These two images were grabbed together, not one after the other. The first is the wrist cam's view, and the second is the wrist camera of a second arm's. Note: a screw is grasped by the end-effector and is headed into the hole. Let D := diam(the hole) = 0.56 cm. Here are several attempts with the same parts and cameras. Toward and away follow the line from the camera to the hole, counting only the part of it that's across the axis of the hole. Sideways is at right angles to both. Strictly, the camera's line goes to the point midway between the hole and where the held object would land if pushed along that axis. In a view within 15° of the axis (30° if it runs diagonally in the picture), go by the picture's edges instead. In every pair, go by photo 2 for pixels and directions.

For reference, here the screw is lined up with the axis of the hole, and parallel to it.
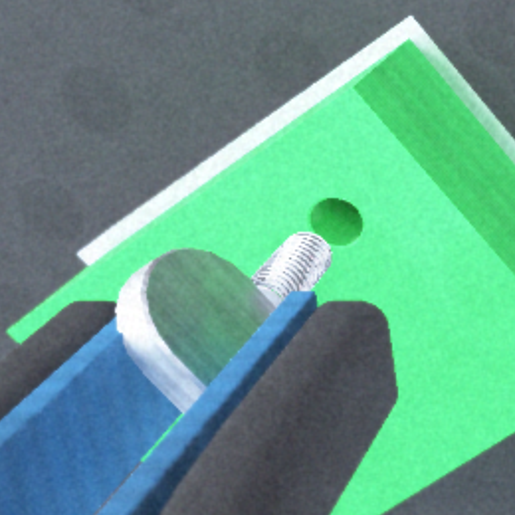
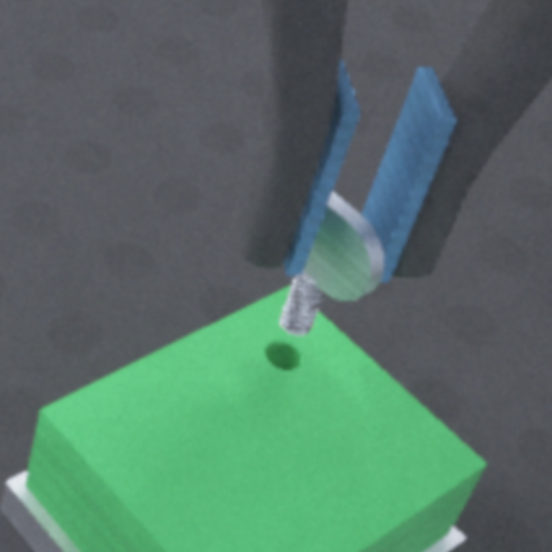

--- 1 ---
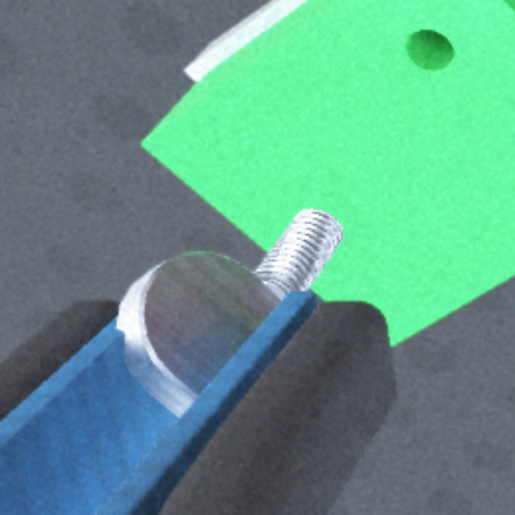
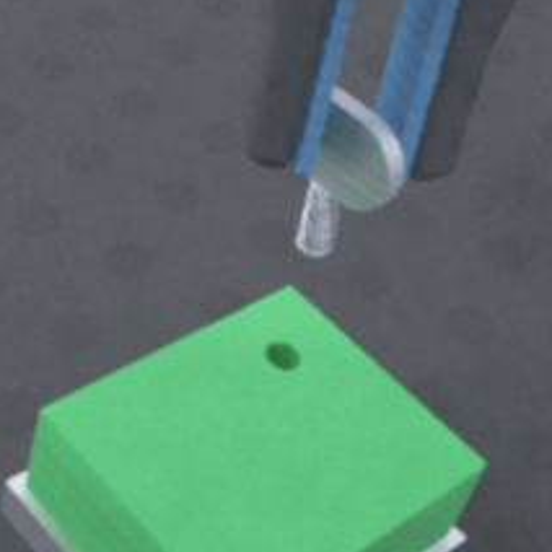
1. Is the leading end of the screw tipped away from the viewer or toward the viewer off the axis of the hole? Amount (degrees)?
1° away
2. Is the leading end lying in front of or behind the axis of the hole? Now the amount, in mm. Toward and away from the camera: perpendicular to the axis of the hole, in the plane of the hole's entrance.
5.8 mm in front
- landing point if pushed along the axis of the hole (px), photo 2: (265, 377)
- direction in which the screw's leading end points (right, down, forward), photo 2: [-0.11, 0.77, 0.63]
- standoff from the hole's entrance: 27.1 mm

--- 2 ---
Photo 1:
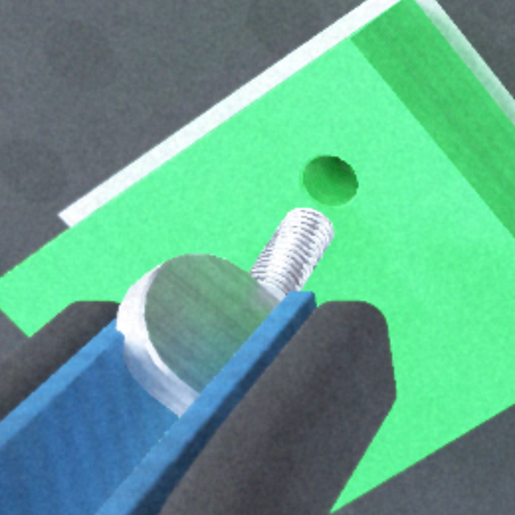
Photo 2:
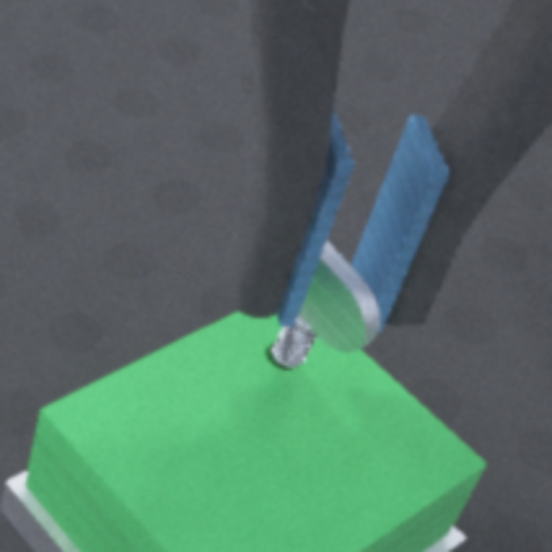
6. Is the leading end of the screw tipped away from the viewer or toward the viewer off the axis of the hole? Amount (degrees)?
11° away
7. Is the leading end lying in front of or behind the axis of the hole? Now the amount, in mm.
3.1 mm in front
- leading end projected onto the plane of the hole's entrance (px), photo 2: (282, 370)
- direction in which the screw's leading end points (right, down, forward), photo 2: [-0.18, 0.61, 0.77]
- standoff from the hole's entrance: 3.7 mm

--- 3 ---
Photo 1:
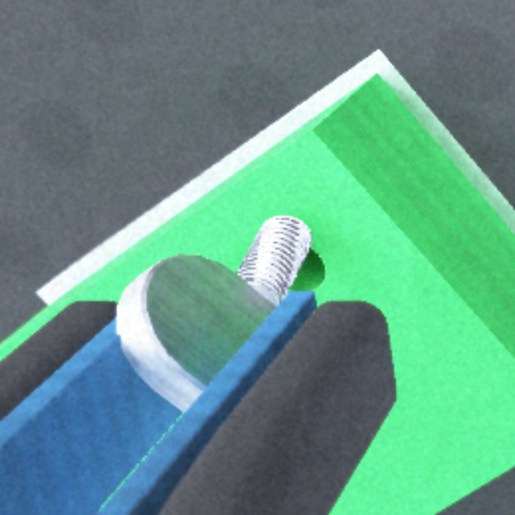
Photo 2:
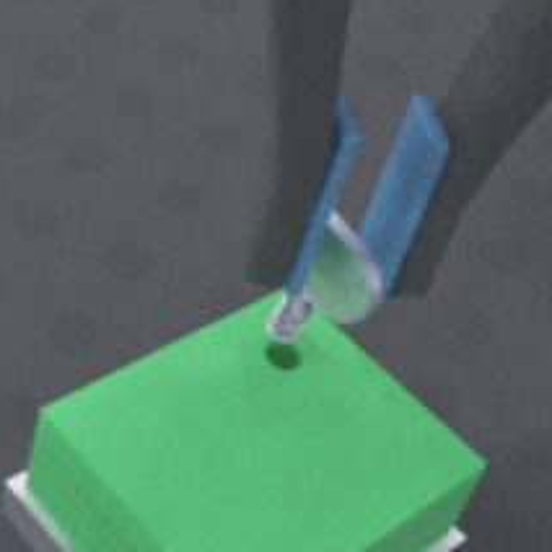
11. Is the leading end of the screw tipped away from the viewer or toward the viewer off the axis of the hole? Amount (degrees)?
4° away
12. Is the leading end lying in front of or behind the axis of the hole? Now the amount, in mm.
4.1 mm behind
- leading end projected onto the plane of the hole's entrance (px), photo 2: (279, 333)
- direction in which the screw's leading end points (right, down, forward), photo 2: [-0.30, 0.65, 0.70]
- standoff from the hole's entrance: 1.0 mm
